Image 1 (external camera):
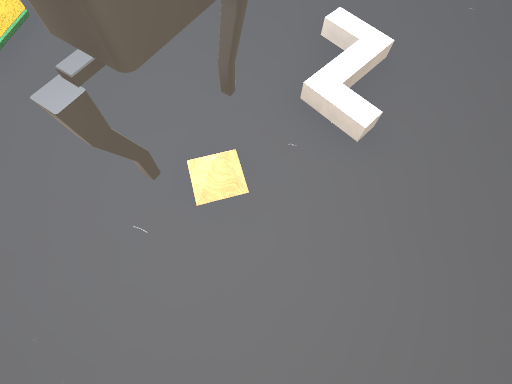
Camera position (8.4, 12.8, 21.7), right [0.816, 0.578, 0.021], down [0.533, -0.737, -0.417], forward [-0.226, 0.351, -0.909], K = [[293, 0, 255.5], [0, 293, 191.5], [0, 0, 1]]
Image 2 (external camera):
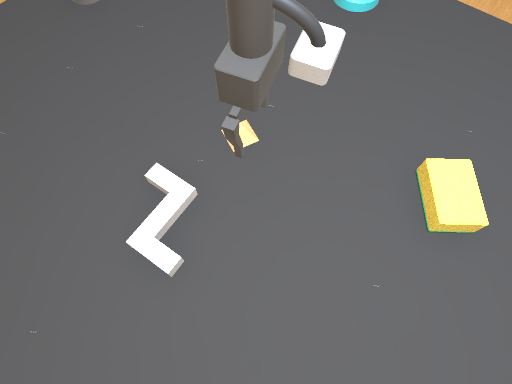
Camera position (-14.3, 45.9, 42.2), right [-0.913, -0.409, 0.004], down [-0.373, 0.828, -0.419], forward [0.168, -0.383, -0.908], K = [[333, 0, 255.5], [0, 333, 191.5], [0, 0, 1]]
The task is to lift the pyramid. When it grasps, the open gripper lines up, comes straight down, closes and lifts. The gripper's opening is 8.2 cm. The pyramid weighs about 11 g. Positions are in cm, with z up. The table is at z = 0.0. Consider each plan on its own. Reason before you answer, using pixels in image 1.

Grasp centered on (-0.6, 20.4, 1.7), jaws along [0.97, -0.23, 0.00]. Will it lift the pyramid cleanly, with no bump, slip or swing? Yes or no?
Open fingertips: (182, 132) and (247, 201)
Their height above the table: 1.7 cm
Way in: clear.
The fingers overlap it by 1.2 cm from their tips.
They meet a corner or a slope.
That's too steep for friction to hold.
Answer: No

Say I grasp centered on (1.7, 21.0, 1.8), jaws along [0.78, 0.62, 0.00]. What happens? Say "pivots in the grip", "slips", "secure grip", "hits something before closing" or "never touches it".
Open fingertips: (187, 176) and (294, 172)
Their height above the table: 1.8 cm
Way in: clear.
The fingers overlap it by 0.7 cm from their tips.
They meet a corner or a slope.
That's too steep for friction to hold.
Answer: slips
